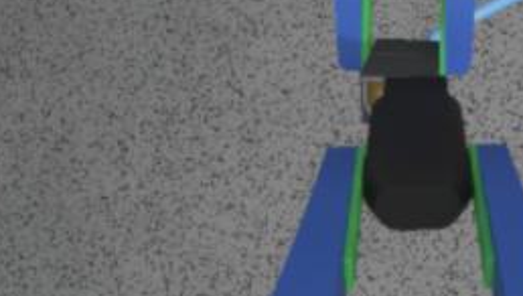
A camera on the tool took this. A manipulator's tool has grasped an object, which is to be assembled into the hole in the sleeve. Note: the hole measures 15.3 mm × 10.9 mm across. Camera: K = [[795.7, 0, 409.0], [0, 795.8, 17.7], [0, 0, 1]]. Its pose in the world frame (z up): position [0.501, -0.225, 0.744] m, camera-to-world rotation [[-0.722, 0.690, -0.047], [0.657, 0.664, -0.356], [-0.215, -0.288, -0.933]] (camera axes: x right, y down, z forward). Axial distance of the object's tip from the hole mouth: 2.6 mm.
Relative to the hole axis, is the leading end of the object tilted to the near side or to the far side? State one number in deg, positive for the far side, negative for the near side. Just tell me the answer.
4.5
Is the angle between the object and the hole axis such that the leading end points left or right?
Left
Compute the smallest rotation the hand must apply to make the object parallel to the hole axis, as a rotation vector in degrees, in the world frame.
[4, 6, -5]
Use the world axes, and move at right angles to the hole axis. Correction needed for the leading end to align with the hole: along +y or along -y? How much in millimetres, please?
2 mm -y
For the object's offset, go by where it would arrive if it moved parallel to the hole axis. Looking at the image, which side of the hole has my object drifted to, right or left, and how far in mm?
Right, 4 mm
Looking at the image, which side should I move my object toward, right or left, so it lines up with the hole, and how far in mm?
Left, 4 mm
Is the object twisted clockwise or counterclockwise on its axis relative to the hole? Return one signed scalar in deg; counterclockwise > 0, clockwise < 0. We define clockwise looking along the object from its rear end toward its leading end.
0.0
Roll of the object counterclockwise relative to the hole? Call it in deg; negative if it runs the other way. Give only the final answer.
0.0
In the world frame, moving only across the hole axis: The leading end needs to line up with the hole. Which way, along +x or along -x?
+x
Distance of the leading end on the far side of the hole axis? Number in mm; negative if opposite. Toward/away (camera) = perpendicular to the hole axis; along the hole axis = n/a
-5
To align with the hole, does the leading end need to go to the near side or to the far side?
Far side
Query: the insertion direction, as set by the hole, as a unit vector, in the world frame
[-0.40, -0.48, -0.78]
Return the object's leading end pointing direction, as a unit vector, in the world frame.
[-0.28, -0.56, -0.78]
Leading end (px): (416, 95)
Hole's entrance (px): (397, 101)
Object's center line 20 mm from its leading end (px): (416, 135)
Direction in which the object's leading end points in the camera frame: [0.00, -0.34, 0.94]
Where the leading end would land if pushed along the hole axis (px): (417, 91)
